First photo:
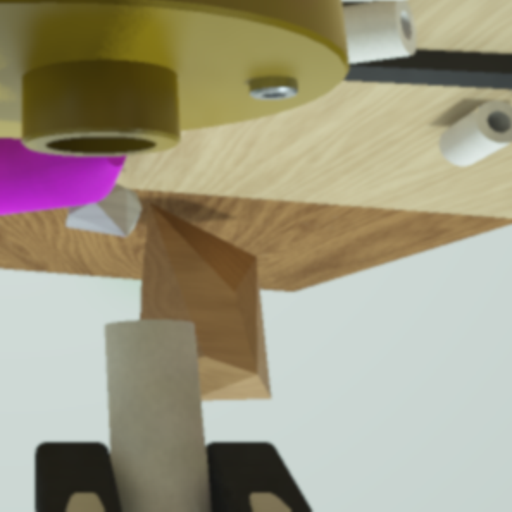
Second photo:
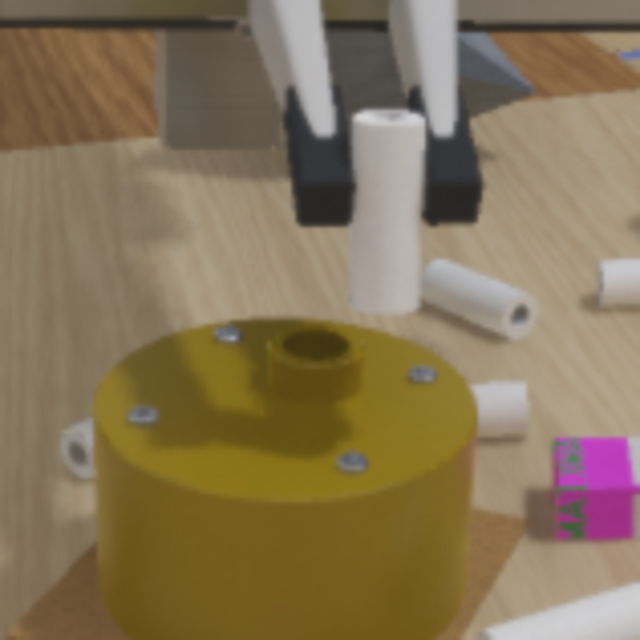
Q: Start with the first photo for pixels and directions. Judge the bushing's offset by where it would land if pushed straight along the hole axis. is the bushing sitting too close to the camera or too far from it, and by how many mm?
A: too far from the camera, 24.5 mm

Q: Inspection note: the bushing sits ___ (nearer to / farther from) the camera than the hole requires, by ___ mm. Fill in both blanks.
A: Farther from, 24.5 mm

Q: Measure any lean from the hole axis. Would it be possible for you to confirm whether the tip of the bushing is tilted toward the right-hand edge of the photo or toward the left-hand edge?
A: It is tilted toward the left-hand edge.

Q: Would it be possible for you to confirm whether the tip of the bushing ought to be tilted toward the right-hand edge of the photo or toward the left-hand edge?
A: It ought to be tilted toward the right-hand edge.

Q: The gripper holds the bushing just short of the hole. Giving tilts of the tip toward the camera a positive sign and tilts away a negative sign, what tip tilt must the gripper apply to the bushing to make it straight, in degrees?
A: +8°

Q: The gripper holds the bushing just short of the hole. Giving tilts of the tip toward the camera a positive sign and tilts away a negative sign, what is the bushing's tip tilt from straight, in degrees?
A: -8°

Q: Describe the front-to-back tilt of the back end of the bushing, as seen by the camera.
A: Leaning toward the camera

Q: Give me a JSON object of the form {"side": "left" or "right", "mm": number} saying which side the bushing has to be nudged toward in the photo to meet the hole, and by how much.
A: {"side": "left", "mm": 4.8}

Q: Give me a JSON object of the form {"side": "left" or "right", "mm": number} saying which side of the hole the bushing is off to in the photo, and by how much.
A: {"side": "right", "mm": 4.8}
